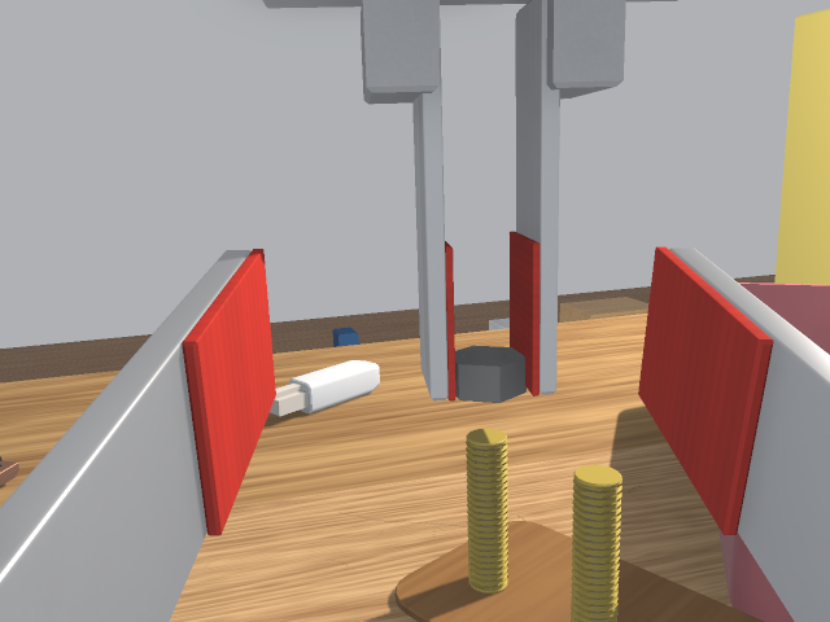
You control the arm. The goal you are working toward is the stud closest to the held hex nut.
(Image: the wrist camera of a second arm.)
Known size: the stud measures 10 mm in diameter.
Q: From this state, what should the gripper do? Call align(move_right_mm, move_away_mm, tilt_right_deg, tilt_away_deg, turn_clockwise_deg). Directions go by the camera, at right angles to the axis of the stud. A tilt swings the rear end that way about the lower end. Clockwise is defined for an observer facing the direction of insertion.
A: align(0.0, -0.1, 0, 0, 0)

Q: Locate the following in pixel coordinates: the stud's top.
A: x=486, y=435

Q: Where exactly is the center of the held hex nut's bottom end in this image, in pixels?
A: x=486, y=390

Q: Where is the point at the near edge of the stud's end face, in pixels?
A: x=486, y=443

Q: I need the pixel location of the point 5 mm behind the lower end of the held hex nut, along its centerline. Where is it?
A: x=485, y=370

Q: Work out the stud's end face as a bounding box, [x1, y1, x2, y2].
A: [466, 428, 507, 443]

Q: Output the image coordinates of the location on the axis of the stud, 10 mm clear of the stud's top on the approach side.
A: x=486, y=395

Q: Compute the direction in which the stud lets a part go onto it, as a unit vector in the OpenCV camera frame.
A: [0.03, 0.98, 0.22]

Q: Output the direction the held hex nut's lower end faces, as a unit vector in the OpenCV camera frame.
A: [0.03, 0.98, 0.22]

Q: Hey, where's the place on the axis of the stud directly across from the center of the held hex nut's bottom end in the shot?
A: x=486, y=390

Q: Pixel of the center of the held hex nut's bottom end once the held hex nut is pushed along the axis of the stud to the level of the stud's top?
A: x=486, y=435
